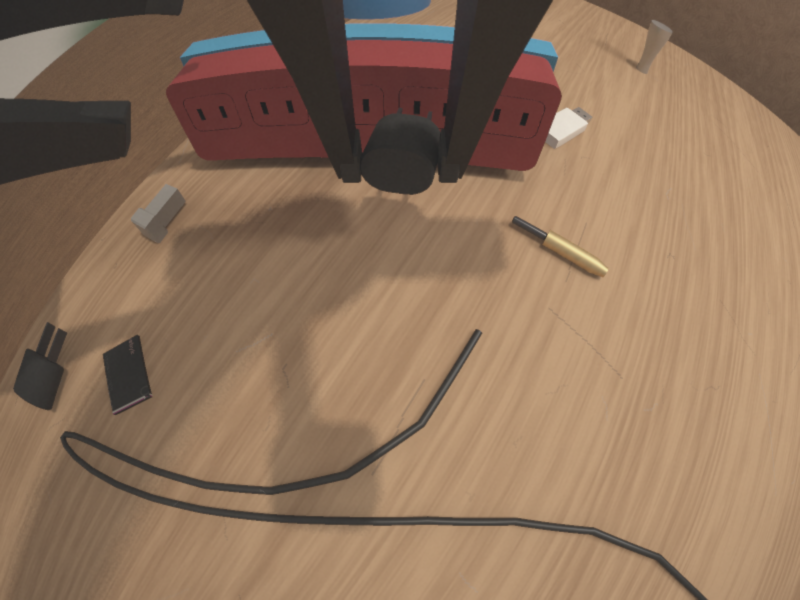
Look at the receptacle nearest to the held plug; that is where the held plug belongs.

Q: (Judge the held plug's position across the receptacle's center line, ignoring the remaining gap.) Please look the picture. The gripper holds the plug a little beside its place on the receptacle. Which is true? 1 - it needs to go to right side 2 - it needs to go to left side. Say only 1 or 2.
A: 1
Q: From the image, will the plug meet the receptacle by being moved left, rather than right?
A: No
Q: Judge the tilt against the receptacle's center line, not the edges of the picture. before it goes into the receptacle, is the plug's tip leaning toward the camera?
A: no
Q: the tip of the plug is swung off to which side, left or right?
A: right
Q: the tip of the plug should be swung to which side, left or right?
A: left
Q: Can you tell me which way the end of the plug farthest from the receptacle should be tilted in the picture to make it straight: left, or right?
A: Right
